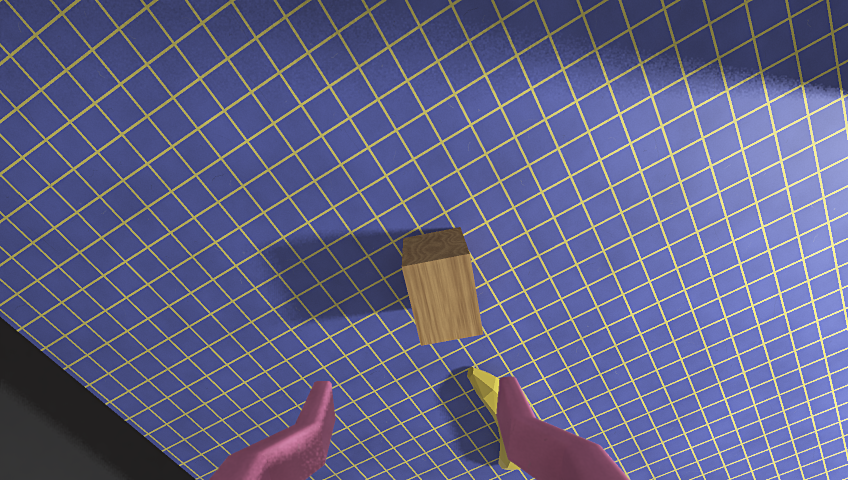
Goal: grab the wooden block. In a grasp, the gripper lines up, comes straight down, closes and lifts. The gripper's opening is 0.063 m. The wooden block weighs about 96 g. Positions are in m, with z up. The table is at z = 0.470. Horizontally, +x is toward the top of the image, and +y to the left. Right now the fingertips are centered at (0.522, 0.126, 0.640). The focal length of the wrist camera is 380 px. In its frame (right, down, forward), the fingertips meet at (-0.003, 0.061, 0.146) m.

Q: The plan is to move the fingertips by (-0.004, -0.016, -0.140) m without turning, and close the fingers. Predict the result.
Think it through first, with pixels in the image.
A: Open fingertips: (393, 259) and (479, 258)
Their height above the table: 0.030 m
Way in: clear.
The fingers overlap it by 0.023 m from their tips.
Width at the pads: 0.049 m
Once gripped, the pads press on it about 5° from head-on.
Weight: about 96 g
Center of mass: (441, 284), 0.025 m horizontally from the middle of where it's gripped
The pads can hold that.
Answer: It's held firmly, and lifts cleanly.

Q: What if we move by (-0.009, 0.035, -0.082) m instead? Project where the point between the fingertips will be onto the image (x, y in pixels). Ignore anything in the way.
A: (355, 307)

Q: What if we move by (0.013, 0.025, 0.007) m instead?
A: (346, 389)

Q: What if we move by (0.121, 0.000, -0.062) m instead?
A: (412, 64)

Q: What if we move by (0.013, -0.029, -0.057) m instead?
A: (471, 293)
